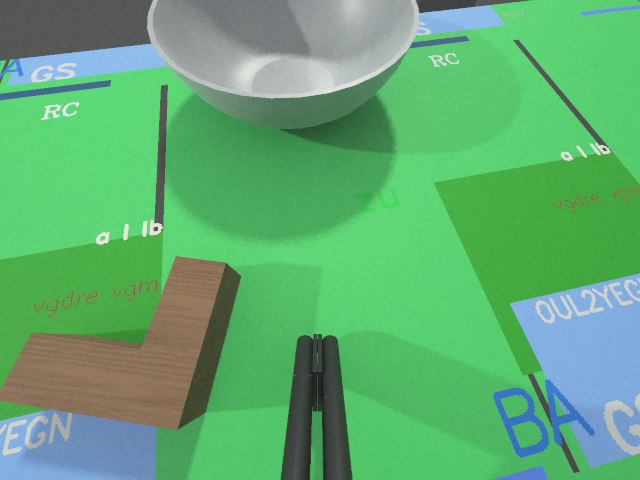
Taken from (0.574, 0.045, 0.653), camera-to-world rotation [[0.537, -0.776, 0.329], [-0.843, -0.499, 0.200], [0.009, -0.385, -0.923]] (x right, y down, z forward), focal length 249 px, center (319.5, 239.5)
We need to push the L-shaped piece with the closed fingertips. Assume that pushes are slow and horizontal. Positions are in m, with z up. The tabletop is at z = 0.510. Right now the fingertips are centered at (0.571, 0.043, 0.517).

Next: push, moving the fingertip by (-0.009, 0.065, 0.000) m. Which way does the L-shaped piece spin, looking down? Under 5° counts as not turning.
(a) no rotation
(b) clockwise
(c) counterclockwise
c

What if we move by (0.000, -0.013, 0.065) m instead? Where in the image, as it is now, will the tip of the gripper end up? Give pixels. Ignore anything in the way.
(360, 390)

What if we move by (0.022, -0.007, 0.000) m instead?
(351, 321)
